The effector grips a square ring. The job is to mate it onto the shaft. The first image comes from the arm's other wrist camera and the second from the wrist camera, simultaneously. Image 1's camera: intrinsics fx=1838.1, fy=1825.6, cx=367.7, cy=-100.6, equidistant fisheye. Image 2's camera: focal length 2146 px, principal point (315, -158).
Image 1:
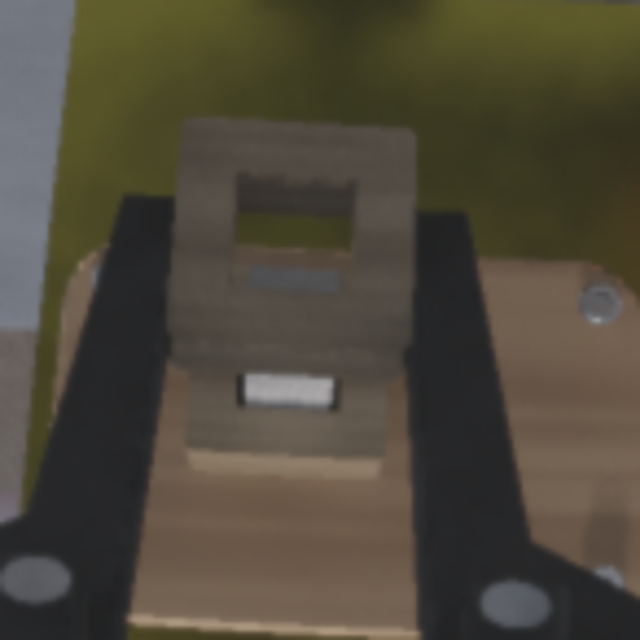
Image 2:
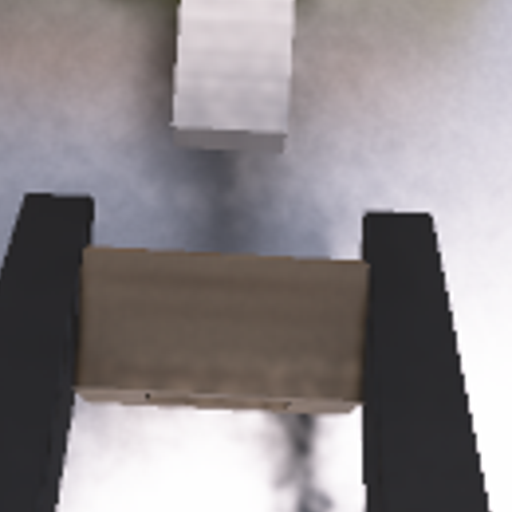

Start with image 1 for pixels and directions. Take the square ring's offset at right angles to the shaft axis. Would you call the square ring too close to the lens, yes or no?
No
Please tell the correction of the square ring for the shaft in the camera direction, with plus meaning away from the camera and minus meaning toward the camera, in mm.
-0.9 mm
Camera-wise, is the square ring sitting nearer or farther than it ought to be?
farther
